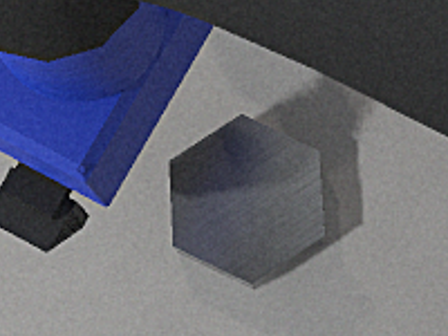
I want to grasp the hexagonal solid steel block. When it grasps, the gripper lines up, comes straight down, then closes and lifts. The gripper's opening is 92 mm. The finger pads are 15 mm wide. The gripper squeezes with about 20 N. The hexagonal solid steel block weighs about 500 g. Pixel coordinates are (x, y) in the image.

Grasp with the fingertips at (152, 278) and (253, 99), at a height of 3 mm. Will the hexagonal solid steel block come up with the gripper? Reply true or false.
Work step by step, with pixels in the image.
Way in: clear.
The fingers overlap it by 14 mm from their tips.
Width at the pads: 65 mm
Once gripped, the pads press on it head-on.
Weight: about 500 g
Center of mass: (247, 201), 21 mm horizontally from the middle of where it's gripped
The pads can hold that.
Answer: true
